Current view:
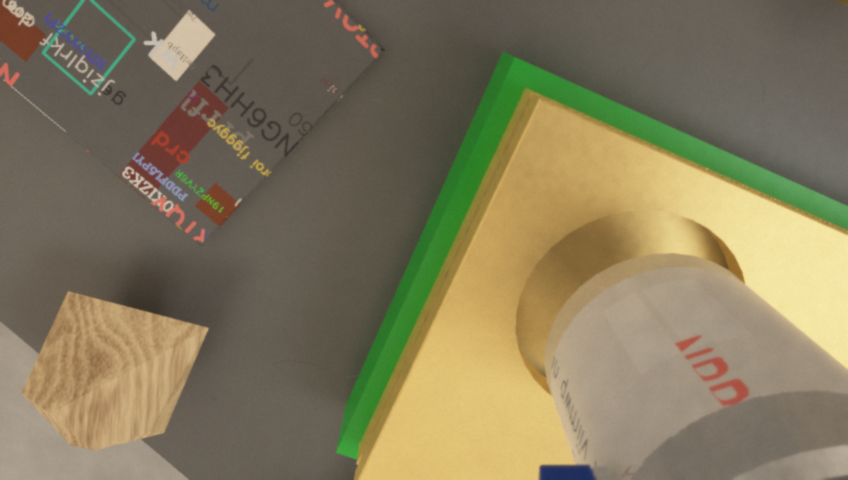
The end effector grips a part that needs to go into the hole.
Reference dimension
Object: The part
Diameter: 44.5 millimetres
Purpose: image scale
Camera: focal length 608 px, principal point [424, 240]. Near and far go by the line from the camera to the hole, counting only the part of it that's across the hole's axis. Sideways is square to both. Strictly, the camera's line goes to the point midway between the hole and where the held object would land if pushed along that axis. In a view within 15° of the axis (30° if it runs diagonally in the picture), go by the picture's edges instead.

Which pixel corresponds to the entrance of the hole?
[630, 320]
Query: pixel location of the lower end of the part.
[649, 349]
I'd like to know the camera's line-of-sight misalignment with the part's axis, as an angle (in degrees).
35.8°
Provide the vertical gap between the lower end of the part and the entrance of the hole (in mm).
12.3 mm
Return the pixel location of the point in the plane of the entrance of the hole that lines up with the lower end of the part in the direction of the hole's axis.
[630, 321]
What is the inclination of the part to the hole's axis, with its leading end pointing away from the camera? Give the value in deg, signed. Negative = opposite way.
0.0
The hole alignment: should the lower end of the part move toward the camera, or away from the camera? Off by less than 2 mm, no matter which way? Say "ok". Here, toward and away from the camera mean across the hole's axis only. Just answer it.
ok
